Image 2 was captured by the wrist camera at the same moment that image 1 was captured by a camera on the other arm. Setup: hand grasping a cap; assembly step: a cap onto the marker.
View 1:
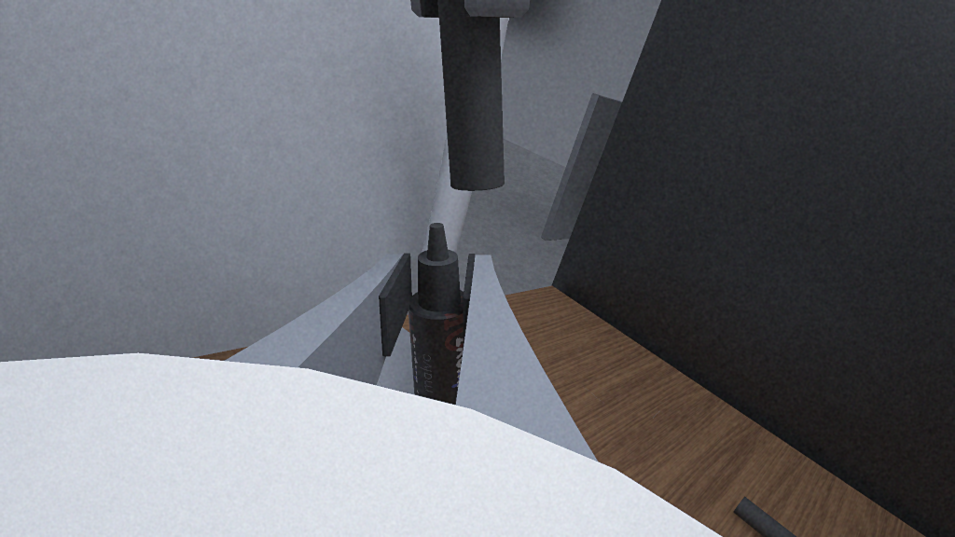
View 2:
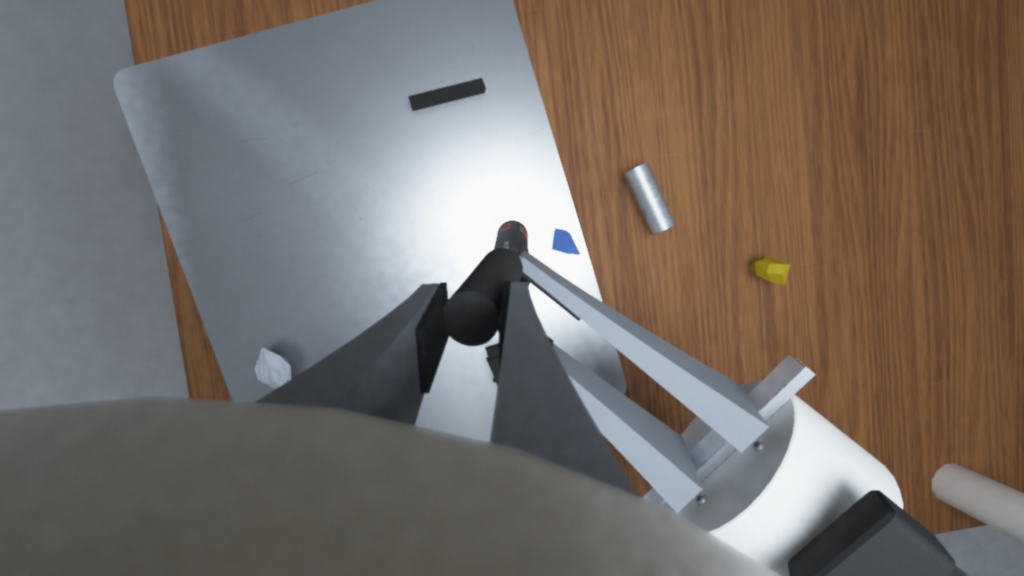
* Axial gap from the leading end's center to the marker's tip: 0.0090 m
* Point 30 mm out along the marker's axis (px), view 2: (503, 327)
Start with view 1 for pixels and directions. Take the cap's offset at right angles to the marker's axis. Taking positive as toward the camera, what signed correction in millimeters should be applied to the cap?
+10.0 mm
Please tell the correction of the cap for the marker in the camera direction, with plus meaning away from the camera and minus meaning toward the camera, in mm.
-10.0 mm
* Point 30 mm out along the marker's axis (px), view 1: (432, 121)
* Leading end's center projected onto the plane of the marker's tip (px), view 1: (477, 212)
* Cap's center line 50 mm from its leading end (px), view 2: (475, 310)
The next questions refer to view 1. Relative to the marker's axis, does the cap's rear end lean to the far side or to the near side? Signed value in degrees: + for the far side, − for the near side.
6.2
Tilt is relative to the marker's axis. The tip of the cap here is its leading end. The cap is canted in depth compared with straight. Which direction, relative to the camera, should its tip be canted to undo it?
Away from the camera
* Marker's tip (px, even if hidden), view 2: (506, 299)
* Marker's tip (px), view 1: (436, 225)
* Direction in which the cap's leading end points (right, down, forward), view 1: [0.05, 0.93, 0.36]
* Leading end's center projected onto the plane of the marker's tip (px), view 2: (502, 262)
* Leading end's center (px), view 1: (477, 185)
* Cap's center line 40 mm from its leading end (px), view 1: (470, 42)
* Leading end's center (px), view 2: (501, 268)
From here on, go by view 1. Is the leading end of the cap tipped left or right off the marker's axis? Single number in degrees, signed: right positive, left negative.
2.7
